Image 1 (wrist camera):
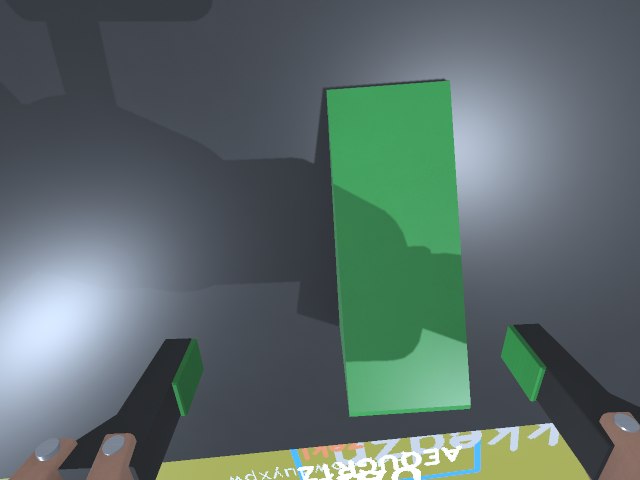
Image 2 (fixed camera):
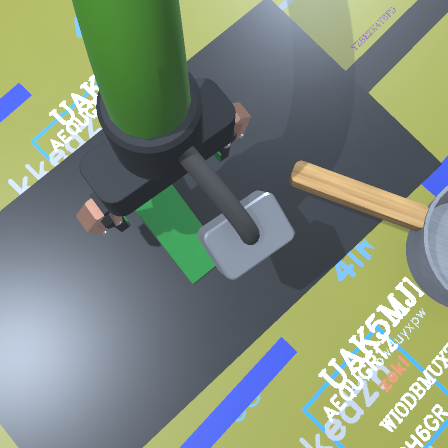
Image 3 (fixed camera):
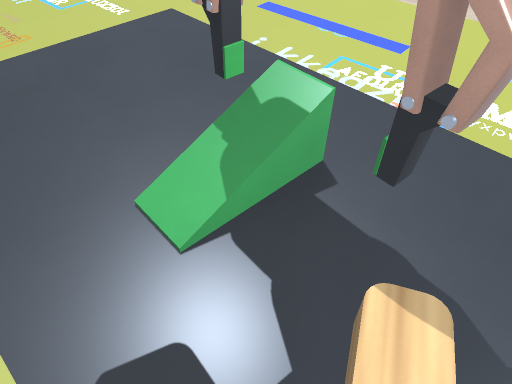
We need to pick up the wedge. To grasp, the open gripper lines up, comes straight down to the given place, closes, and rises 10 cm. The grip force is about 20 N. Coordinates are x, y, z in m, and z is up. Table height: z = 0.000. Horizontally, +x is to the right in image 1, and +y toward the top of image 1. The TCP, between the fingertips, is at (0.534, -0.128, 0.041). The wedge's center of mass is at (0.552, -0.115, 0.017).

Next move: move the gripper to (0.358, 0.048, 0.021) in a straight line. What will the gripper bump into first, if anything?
The pan
